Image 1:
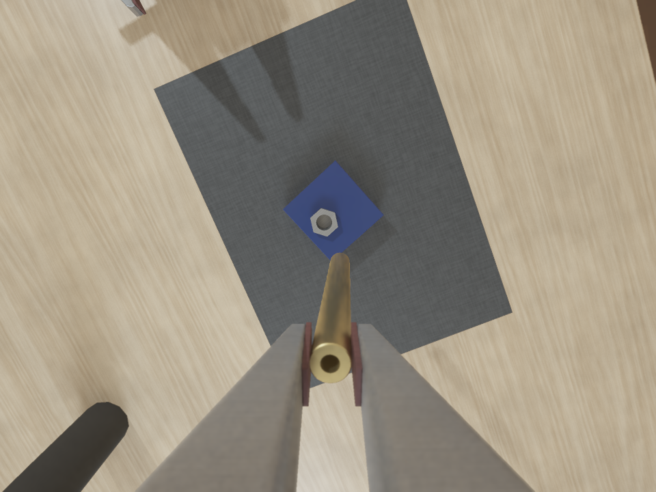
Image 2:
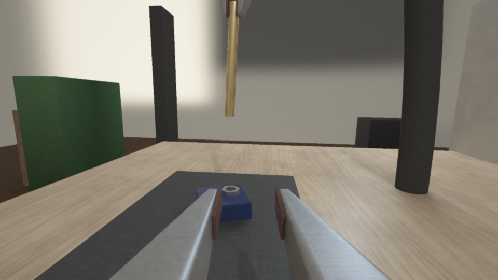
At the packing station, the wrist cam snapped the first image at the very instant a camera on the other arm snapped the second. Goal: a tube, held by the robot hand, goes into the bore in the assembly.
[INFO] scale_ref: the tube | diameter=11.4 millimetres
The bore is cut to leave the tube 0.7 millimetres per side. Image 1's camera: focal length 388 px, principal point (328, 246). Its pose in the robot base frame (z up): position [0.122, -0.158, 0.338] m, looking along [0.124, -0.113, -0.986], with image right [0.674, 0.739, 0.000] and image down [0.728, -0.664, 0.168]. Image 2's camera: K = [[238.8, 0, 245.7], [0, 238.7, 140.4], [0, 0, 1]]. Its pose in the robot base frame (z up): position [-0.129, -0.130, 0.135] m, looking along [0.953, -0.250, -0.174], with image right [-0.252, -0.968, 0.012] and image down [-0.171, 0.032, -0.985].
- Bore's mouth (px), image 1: (324, 222)
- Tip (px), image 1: (339, 262)
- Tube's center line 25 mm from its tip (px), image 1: (339, 272)
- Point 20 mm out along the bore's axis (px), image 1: (323, 225)
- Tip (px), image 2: (229, 116)
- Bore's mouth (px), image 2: (230, 188)
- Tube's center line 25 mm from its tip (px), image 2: (230, 95)
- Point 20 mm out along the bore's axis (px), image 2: (230, 173)
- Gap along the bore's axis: 87.8 mm
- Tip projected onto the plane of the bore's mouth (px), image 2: (229, 183)
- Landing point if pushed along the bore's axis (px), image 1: (336, 239)
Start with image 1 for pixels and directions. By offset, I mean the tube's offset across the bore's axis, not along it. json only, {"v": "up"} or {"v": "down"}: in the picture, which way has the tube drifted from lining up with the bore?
{"v": "down"}
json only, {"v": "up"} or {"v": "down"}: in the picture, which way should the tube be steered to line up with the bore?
{"v": "up"}
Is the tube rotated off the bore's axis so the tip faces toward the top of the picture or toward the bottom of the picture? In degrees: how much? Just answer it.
0.0 deg
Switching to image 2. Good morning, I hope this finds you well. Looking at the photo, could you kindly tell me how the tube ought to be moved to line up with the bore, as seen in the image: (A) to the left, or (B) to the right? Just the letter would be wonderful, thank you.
B
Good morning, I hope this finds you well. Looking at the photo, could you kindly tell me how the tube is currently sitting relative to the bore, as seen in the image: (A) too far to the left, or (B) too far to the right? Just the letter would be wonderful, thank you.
A
